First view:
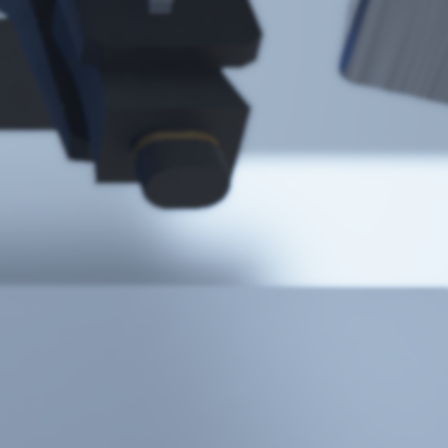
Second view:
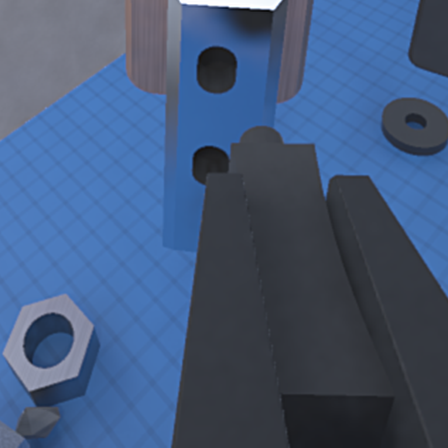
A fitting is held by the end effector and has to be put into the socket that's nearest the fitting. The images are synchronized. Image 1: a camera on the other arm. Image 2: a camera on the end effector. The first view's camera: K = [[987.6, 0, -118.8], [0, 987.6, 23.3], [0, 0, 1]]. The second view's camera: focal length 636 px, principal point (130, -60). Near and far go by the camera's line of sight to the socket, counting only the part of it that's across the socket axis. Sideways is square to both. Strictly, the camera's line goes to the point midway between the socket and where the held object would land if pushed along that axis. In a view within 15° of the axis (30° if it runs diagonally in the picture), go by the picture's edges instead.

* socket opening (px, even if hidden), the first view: (238, 359)
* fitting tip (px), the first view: (188, 189)
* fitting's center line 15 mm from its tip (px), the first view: (148, 88)
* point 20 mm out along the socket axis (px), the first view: (171, 204)
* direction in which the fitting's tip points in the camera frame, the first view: [0.02, 0.55, -0.84]
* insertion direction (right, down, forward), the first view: [0.00, 0.45, -0.89]
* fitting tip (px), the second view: (259, 149)
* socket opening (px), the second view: (216, 70)
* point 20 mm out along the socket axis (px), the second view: (213, 172)
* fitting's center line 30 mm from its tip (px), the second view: (316, 415)
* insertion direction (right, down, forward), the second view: [0.14, -0.43, 0.89]
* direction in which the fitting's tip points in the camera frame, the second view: [0.02, -0.44, 0.90]
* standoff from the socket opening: 14.7 mm
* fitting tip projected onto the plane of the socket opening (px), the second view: (255, 77)
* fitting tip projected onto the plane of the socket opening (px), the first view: (242, 304)

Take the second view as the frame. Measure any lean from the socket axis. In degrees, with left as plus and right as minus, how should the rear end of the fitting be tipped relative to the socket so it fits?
+7°

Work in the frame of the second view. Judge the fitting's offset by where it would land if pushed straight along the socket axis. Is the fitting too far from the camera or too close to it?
Too far from the camera, by 1.0 mm.

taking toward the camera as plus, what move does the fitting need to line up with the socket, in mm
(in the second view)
+1.0 mm

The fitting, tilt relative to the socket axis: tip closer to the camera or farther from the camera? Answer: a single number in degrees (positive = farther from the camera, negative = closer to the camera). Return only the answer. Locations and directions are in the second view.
-1

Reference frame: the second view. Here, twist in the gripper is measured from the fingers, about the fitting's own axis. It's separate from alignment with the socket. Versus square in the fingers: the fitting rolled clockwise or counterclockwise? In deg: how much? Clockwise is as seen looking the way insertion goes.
0°
